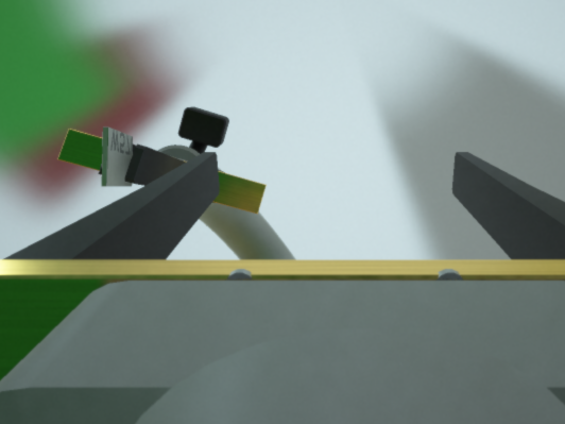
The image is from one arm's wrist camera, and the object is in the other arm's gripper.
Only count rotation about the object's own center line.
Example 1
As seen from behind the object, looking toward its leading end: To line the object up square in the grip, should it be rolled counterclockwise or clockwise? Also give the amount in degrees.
16° counterclockwise
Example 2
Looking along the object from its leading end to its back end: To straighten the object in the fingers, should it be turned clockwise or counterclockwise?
Clockwise
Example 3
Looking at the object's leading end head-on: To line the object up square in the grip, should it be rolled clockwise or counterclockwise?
Clockwise
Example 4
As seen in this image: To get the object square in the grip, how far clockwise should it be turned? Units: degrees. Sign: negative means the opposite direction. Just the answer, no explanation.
16
